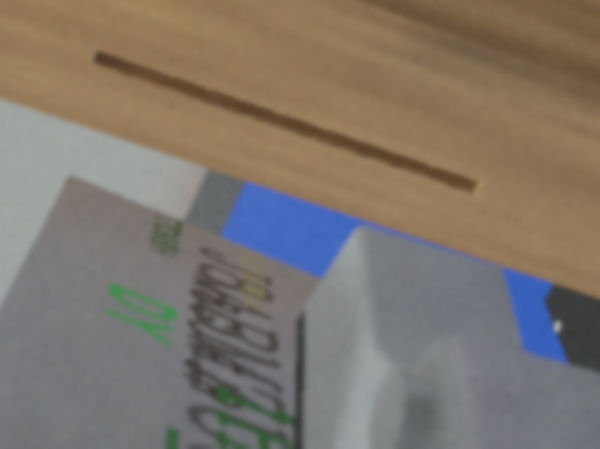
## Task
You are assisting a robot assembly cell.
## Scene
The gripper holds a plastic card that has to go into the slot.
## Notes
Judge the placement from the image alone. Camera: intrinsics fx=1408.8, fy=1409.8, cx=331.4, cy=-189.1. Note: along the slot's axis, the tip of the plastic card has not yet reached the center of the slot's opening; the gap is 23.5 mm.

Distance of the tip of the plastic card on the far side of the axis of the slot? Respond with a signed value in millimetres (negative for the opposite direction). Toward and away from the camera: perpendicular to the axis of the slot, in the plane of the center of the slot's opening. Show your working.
Tip at (278, 264), slot at (291, 125)
Gap along the axis ≈ 23.5 mm
Pushed straight in, it lands at (288, 123)
Its miss has a component of 1.1 px closer to the camera
Scale that way ≈ 5.53 px/mm
Offset = 1.1 / 5.53 = 0.2 mm
Answer: -0.2

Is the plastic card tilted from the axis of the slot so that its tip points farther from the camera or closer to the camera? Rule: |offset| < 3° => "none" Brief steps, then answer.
If it were straight, the plastic card would be seen about 49° from end-on
It's seen about 16° from end-on
Its tail end leans 49 - 16 = 33° closer to the camera, so its tip points farther from the camera
Answer: farther

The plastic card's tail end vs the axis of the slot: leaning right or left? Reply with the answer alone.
right
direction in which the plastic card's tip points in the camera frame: [-0.07, 0.04, 1.00]
